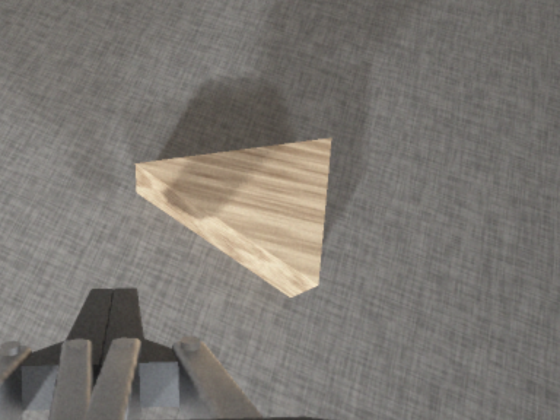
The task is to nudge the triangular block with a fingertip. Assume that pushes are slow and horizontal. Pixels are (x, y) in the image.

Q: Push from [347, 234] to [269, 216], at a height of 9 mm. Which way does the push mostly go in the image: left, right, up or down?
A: left

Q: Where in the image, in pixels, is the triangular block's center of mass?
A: [250, 205]

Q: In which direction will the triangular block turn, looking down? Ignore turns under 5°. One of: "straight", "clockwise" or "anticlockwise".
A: straight
